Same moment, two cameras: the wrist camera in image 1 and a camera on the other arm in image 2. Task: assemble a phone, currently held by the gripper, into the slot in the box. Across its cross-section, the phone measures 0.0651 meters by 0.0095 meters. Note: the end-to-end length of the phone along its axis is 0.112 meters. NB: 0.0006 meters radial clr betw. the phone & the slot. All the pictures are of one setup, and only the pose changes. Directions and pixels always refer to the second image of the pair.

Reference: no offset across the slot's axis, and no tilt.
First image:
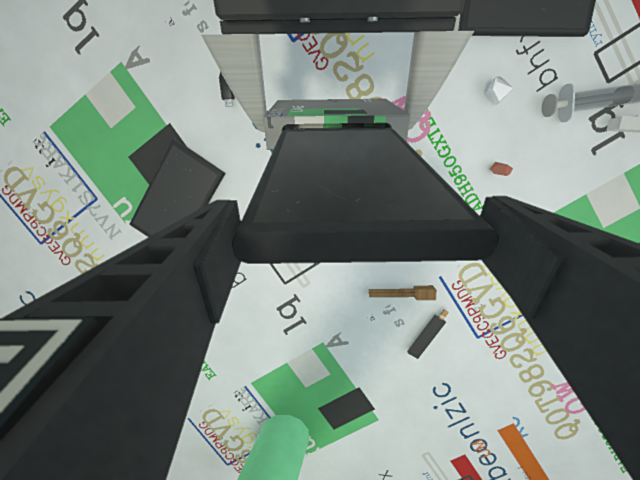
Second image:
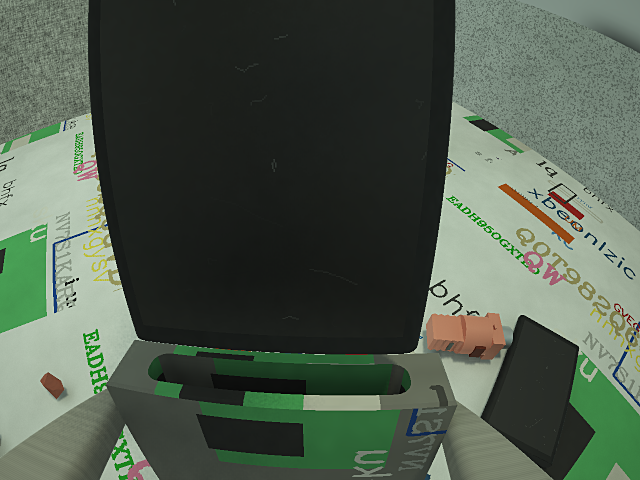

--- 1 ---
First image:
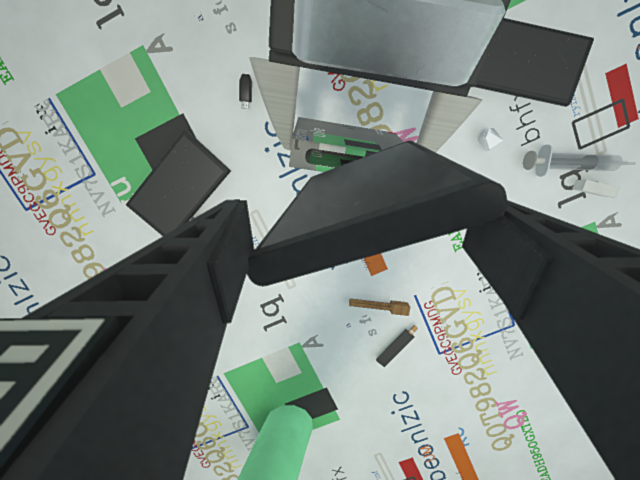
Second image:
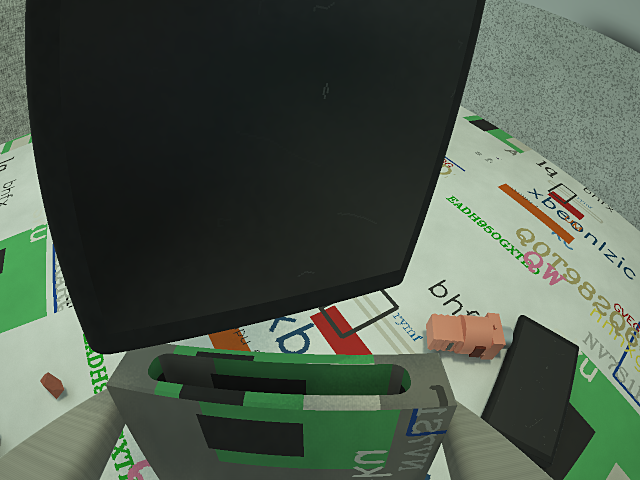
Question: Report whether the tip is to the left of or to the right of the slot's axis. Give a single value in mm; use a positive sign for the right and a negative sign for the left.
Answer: -0.9

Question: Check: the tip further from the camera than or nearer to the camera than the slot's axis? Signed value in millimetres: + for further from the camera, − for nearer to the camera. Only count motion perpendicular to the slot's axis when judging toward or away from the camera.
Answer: -6.2

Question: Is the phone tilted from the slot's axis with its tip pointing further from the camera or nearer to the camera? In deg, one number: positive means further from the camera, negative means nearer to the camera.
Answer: 10

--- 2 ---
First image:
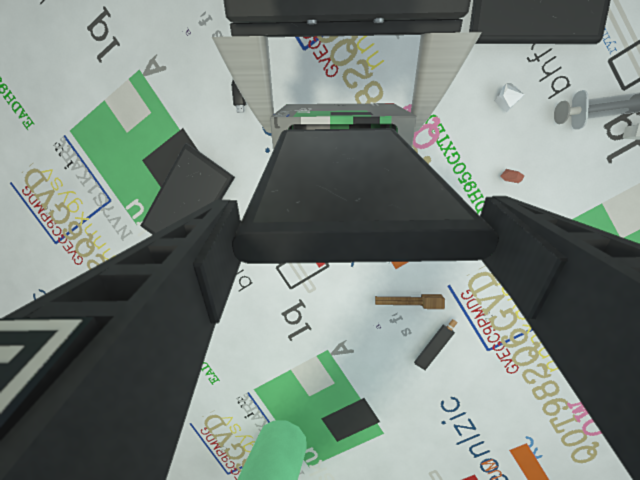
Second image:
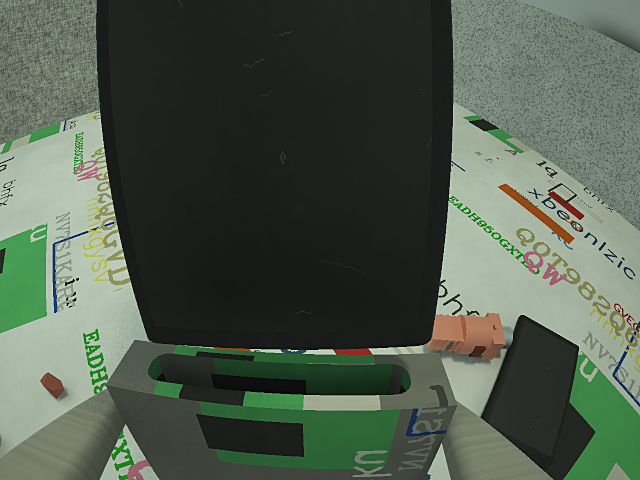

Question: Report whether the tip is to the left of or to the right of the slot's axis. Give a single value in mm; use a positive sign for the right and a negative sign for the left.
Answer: 2.8

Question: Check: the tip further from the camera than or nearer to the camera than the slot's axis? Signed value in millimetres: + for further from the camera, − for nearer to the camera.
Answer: -0.5

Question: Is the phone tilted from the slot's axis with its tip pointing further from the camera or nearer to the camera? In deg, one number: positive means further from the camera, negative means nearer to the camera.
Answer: -3

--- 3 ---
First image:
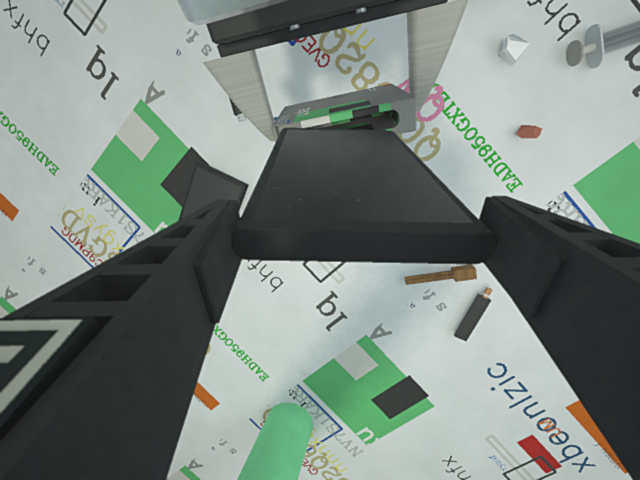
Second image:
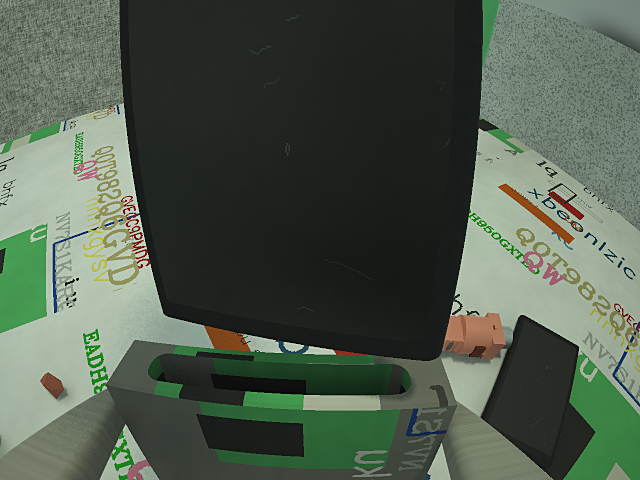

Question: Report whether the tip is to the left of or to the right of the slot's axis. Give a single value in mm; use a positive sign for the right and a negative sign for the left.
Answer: 4.3

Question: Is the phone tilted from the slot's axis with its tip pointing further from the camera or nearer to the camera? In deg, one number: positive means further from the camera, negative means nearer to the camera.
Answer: 1

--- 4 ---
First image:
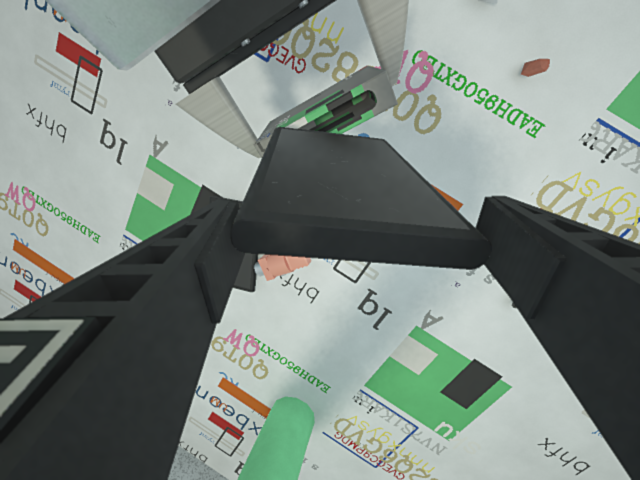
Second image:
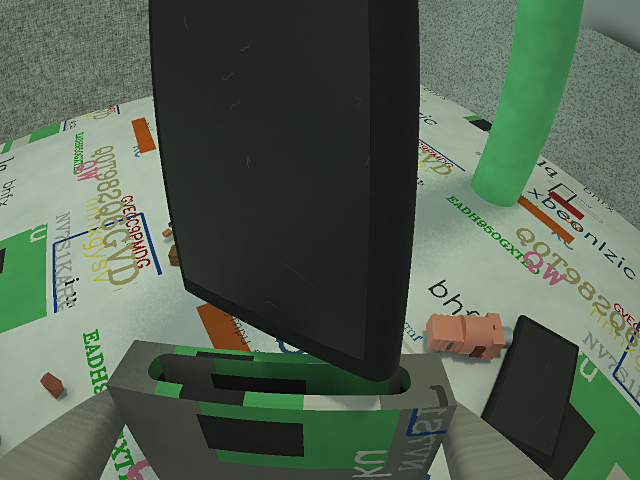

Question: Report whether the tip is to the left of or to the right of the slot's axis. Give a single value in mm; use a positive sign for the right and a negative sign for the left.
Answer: 0.6

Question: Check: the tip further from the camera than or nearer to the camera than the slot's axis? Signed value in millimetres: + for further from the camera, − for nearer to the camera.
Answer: 7.8

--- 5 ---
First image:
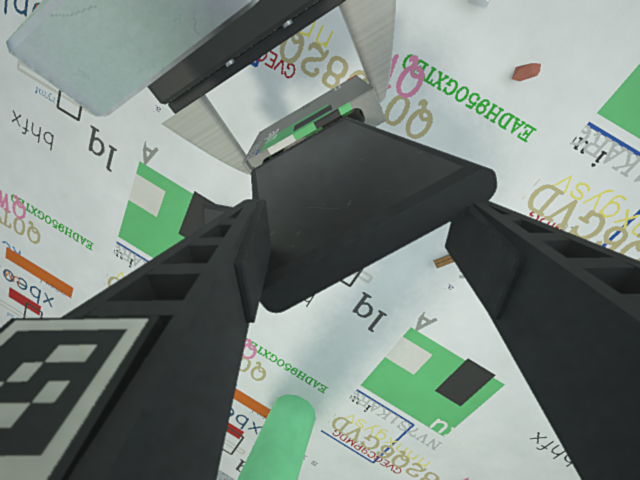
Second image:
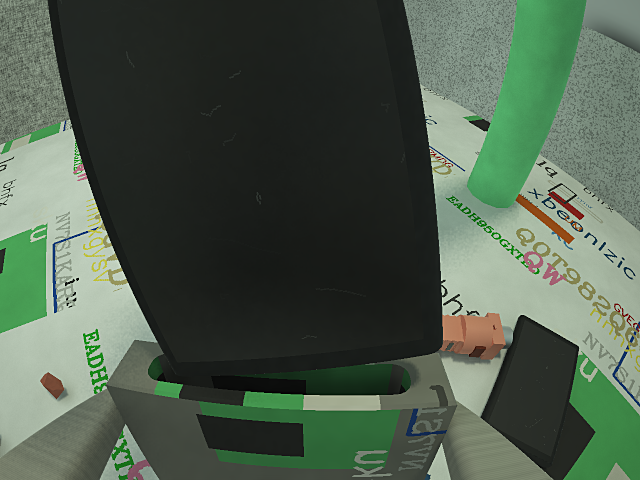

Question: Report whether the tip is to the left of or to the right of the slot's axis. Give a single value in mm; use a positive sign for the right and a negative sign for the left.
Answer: 5.9

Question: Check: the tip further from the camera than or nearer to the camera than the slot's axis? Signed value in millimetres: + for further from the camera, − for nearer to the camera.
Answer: -1.1

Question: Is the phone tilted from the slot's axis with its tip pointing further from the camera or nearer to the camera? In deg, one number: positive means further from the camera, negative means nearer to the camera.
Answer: -2
